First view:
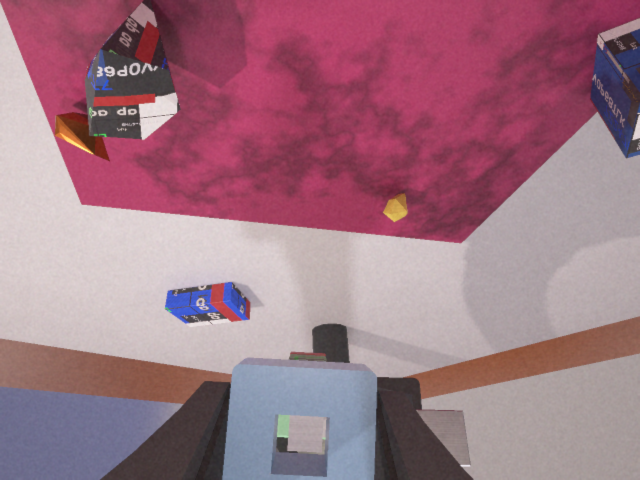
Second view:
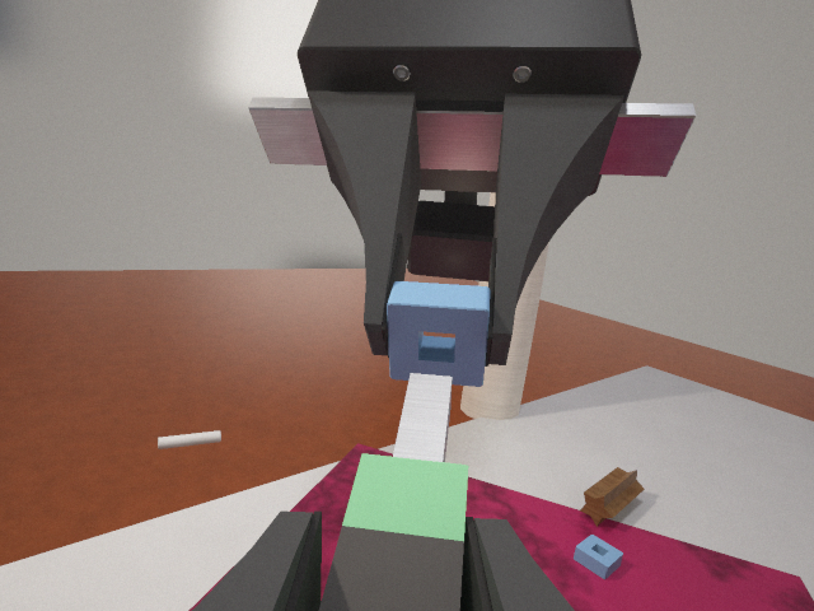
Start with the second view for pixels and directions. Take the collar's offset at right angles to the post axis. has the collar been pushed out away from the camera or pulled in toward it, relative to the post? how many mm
pushed out away from the camera, 7.3 mm

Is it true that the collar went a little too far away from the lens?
Yes

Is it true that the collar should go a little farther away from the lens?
No
